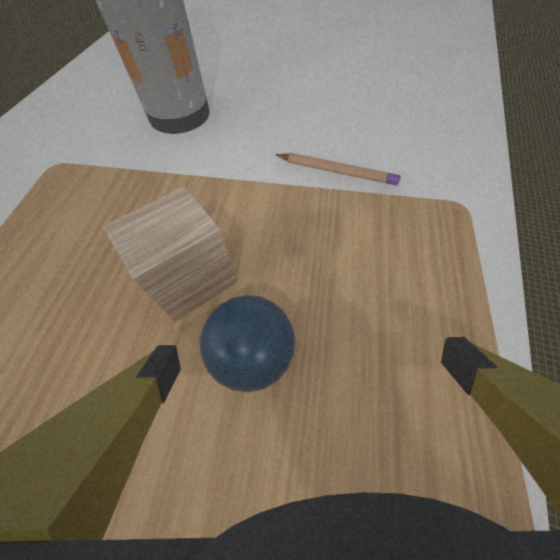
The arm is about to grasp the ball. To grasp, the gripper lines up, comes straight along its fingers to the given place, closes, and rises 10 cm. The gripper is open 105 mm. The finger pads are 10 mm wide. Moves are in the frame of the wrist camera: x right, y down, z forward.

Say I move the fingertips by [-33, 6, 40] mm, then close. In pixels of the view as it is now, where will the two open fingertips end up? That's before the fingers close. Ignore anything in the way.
[145, 348] and [339, 342]

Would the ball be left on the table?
No.
